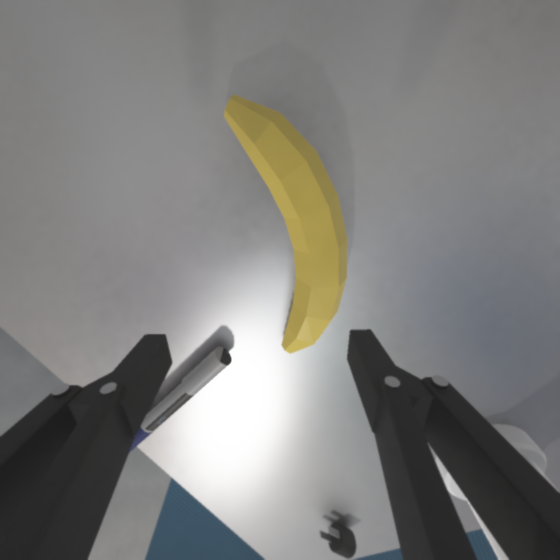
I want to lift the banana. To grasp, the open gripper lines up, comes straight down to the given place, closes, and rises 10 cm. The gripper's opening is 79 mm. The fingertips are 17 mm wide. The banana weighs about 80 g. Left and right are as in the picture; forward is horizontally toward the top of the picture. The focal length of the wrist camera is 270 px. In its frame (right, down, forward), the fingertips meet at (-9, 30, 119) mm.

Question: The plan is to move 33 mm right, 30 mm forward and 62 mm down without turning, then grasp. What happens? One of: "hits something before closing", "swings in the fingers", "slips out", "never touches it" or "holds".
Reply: holds

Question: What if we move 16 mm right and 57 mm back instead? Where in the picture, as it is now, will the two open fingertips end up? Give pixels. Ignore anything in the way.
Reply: (219, 434) and (367, 430)

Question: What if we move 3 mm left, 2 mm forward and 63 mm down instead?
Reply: (199, 283) and (320, 281)

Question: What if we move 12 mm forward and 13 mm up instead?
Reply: (151, 346) and (359, 341)

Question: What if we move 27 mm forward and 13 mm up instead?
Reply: (143, 313) and (364, 308)
